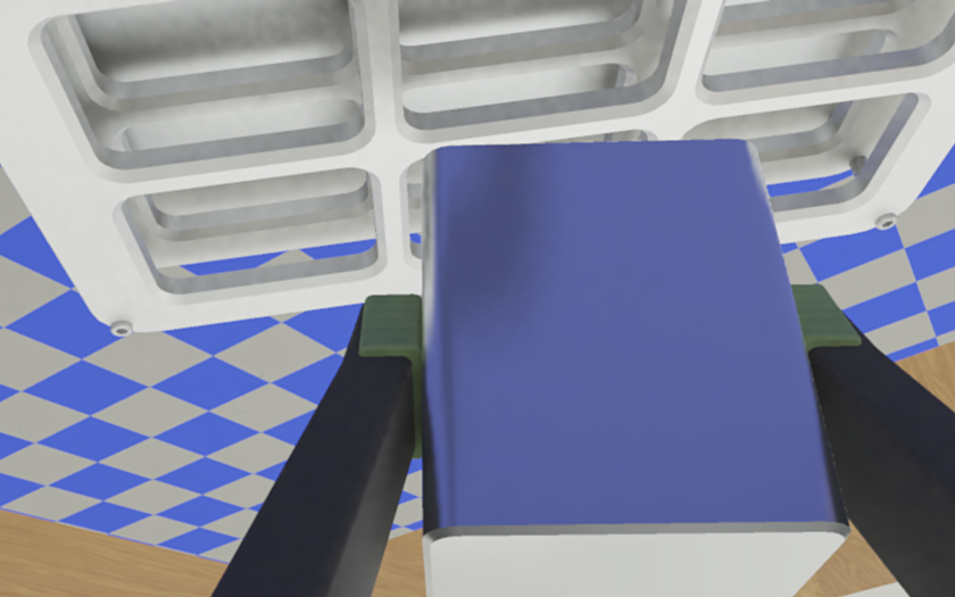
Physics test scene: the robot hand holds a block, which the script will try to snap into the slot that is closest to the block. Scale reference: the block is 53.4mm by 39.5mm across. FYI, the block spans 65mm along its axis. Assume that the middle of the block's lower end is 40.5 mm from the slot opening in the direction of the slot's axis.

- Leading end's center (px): (577, 217)
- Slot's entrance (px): (543, 51)
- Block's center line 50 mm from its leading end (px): (607, 484)
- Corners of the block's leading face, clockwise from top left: (426, 145), (755, 137), (704, 278), (431, 283)
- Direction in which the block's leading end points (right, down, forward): [0.00, -0.85, 0.53]
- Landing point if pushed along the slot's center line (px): (529, 49)
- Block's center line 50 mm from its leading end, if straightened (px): (654, 488)
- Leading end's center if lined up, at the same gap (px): (592, 218)

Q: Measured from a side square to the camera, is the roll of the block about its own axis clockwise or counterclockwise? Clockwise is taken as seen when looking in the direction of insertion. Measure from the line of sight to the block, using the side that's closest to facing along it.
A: Clockwise

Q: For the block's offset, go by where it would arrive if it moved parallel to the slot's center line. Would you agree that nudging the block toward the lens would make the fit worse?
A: Yes

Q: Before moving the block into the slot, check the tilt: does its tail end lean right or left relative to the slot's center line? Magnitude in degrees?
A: Left, 7°

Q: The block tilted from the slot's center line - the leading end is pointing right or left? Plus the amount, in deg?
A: Right, 7°

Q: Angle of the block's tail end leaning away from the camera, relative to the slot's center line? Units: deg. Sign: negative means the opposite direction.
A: -5

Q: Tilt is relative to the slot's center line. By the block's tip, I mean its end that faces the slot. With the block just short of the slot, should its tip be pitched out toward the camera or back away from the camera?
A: Out toward the camera

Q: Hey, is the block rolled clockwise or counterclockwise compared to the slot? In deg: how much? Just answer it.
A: 0°
